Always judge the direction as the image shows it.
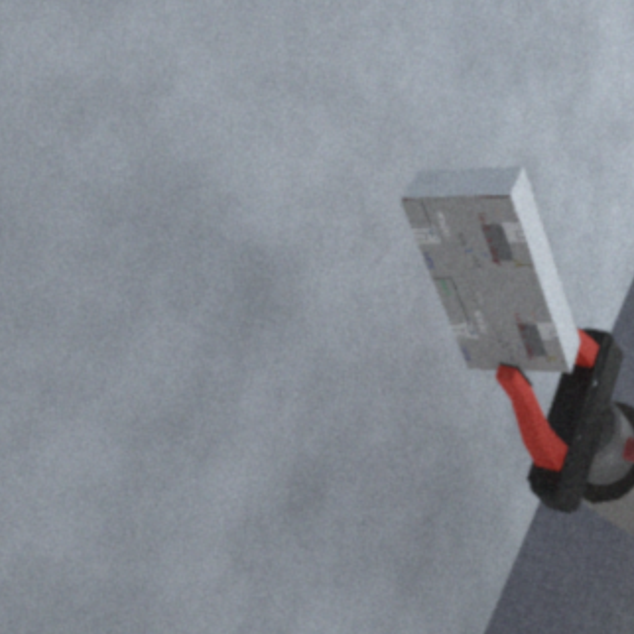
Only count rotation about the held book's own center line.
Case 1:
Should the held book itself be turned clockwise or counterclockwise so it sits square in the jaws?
Clockwise
